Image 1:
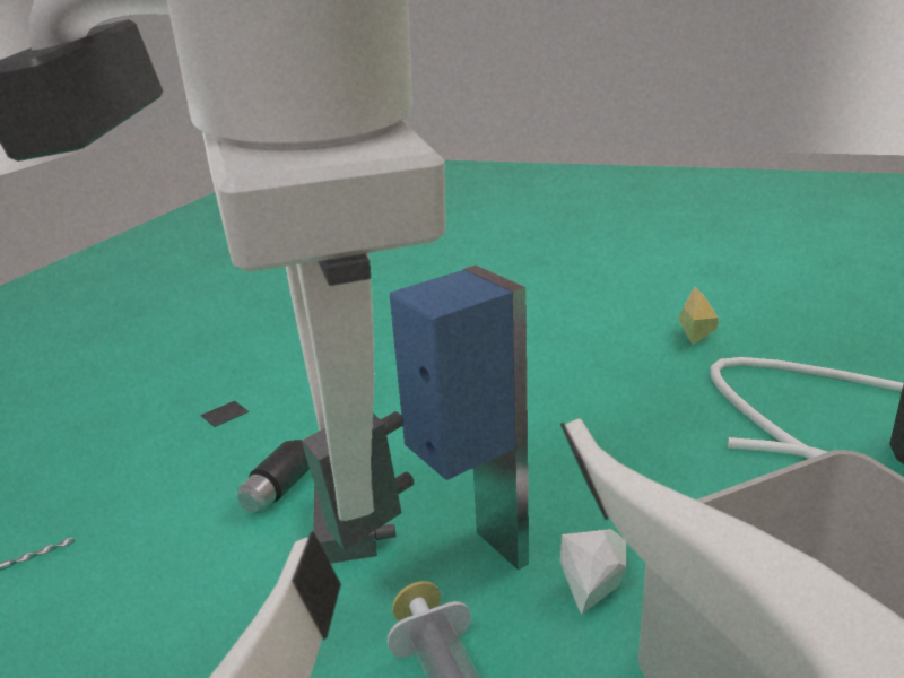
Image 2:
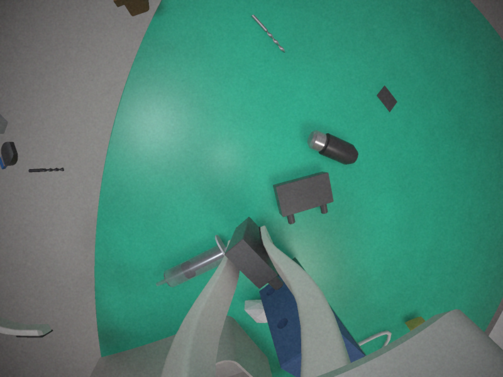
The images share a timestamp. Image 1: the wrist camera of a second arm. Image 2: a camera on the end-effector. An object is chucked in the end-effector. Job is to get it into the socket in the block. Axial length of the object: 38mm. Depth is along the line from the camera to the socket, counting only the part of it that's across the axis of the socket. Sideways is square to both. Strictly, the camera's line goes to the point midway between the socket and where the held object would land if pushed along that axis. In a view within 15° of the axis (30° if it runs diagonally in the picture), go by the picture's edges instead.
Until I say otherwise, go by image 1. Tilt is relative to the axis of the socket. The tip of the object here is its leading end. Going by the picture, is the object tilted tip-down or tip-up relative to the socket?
tip-up

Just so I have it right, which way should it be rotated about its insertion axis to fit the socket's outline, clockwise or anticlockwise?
Anticlockwise

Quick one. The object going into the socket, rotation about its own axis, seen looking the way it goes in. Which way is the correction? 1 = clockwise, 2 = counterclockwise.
2

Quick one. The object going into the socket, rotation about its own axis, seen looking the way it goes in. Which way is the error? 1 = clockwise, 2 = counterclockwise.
1

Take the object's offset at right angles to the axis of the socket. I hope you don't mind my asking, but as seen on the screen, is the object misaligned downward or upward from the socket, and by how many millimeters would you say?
Downward, 9.4 mm

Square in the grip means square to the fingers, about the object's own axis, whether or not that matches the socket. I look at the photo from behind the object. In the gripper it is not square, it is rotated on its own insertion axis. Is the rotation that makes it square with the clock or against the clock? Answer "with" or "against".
against

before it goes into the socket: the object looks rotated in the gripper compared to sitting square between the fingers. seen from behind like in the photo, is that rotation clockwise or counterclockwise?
clockwise

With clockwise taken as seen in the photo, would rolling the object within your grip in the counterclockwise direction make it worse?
No

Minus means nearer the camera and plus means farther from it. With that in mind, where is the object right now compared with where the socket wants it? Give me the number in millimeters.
+21.1 mm

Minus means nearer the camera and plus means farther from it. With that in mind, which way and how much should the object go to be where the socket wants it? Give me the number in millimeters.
-21.1 mm

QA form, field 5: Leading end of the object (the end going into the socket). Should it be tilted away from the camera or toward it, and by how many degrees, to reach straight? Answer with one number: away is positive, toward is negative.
3°

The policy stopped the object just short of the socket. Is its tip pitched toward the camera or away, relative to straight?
Its tip is pitched toward the camera.

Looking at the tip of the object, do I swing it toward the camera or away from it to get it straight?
Away
